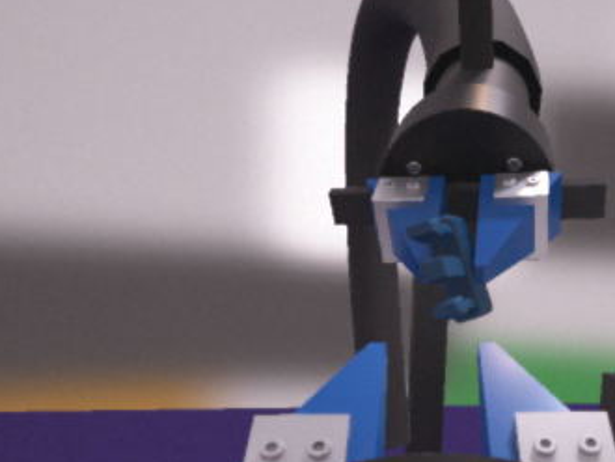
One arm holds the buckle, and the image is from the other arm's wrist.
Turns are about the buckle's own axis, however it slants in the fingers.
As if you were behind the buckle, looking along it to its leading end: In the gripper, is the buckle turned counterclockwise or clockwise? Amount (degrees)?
Clockwise, 17°

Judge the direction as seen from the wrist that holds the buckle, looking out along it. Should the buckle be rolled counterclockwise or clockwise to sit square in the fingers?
Counterclockwise

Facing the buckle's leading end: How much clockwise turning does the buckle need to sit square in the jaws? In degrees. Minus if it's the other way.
17

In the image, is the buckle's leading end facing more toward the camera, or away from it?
Toward
